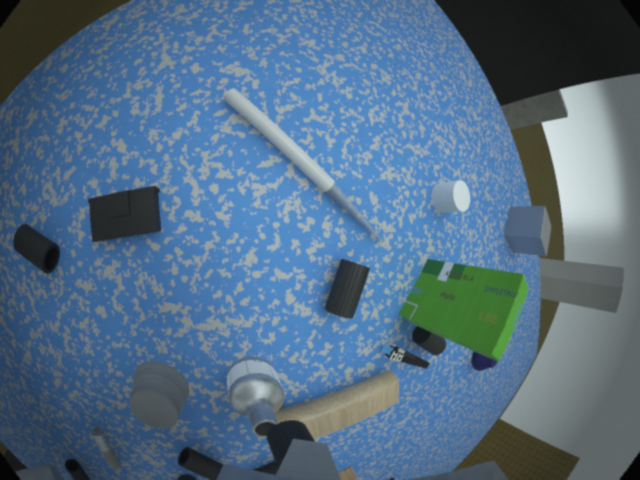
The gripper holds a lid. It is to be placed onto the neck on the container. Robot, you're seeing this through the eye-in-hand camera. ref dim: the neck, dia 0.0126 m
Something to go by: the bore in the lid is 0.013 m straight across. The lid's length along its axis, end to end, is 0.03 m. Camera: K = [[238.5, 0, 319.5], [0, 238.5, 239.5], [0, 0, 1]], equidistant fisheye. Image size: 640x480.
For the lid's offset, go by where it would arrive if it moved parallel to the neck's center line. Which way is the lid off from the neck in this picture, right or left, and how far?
Right, 8 mm
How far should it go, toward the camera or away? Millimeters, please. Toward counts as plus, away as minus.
-4 mm
